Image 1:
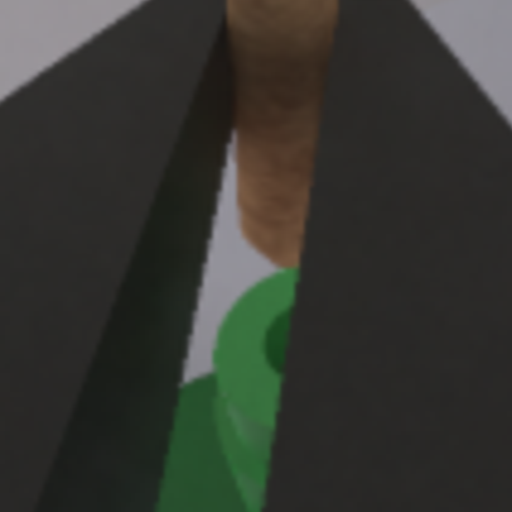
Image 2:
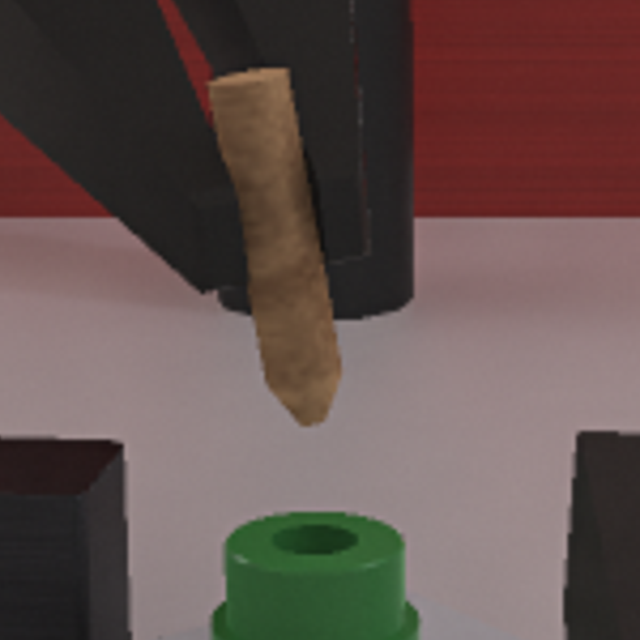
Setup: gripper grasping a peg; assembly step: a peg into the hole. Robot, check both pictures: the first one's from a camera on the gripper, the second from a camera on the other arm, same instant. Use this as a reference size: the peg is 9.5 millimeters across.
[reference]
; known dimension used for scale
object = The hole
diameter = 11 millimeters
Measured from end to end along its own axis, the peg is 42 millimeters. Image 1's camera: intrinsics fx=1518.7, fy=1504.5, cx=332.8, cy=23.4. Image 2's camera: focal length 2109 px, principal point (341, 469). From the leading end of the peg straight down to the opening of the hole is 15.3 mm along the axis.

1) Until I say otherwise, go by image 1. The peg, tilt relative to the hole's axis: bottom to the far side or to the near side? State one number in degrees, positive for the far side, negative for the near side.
3
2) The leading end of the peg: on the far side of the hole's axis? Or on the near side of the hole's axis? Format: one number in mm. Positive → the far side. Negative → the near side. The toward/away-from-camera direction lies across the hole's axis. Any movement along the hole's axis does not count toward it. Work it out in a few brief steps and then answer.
Image 1: bottom at (287, 255), hole at (313, 340)
Image 2: bottom at (312, 420), hole at (314, 539)
Let g be the gap along the axis, d the offset away from image 1's camera, and s the offset to the right in image 1
s ≈ -0.1 mm
In image 1 it looks 9.0 mm out along the axis: 0.6 g + 0.8 d = 9.0
In image 2 it looks 14.5 mm out along the axis: 0.94 g - 0.3 d - 0.16 s = 14.5
Solving: g = 15.3 mm, d = -0.2 mm
Answer: -0.2
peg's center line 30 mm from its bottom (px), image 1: (283, 46)
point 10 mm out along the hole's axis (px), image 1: (296, 284)
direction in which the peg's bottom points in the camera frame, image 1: [-0.01, 0.73, 0.69]
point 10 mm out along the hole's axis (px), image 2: (313, 463)
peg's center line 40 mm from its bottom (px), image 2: (251, 98)
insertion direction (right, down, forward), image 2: [0.00, 0.95, 0.31]
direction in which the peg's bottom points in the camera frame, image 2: [0.17, 0.93, 0.33]
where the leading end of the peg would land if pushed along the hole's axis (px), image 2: (313, 538)
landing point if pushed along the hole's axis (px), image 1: (312, 342)
